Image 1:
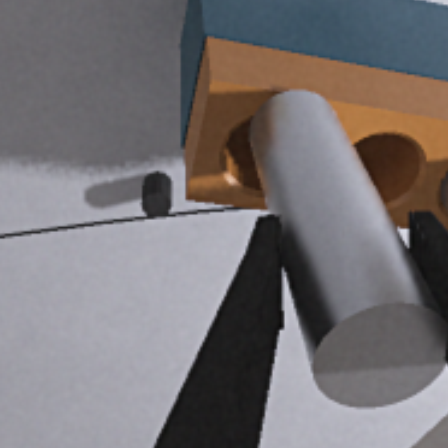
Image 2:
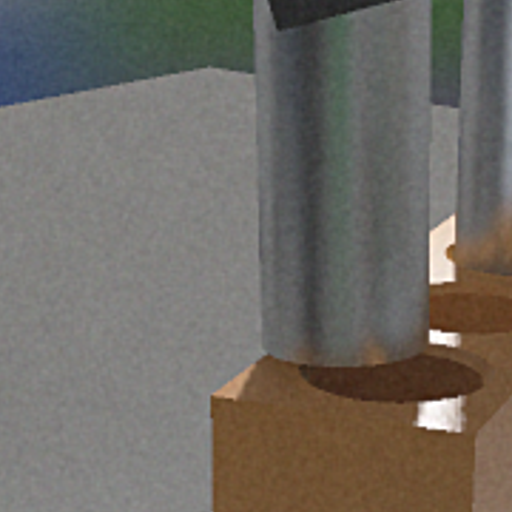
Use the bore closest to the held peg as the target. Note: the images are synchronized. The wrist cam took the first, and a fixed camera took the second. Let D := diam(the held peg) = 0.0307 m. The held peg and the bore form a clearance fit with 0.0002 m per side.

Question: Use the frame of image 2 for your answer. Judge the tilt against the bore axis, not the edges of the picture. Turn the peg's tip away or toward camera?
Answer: away
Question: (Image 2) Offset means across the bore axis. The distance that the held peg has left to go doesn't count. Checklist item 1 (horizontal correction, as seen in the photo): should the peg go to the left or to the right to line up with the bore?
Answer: Right
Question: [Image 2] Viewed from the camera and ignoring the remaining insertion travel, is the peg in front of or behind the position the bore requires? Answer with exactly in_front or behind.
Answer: behind
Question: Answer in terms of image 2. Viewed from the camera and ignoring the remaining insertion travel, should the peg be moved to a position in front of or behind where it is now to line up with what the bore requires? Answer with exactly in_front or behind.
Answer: in_front
